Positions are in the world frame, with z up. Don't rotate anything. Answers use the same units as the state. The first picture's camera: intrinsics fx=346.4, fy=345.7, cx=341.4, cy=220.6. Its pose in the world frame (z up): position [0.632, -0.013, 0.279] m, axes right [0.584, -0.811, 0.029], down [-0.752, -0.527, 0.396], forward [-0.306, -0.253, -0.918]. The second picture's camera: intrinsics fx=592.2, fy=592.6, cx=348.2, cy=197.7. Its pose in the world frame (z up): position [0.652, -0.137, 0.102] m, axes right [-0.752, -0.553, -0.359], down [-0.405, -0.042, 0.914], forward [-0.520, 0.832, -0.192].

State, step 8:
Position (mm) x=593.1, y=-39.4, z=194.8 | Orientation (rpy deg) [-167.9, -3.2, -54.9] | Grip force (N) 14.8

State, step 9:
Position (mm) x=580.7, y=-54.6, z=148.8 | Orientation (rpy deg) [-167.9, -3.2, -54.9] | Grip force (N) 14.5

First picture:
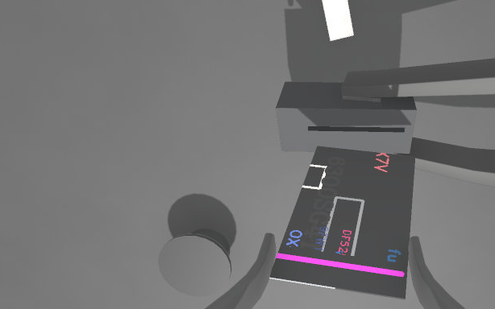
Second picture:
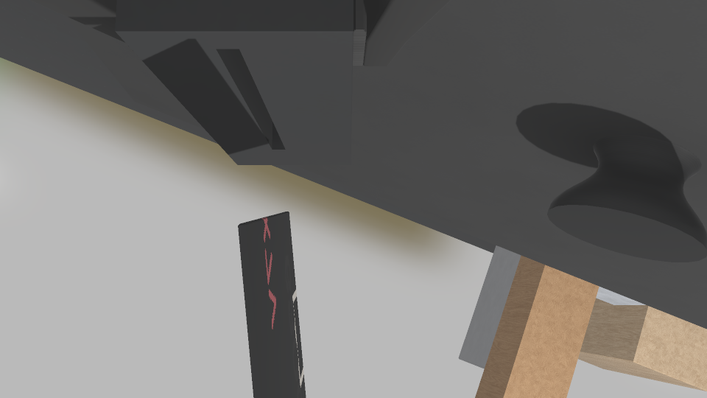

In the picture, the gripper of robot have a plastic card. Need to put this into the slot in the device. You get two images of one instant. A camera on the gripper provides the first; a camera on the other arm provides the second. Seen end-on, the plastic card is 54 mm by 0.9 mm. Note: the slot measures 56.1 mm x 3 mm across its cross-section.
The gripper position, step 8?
x=593.1, y=-39.4, z=194.8
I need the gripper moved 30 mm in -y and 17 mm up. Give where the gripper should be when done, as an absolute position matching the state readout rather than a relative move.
x=580.7, y=-84.6, z=165.8
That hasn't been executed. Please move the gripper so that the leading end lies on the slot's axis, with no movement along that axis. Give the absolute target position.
x=579.9, y=-48.8, z=149.5
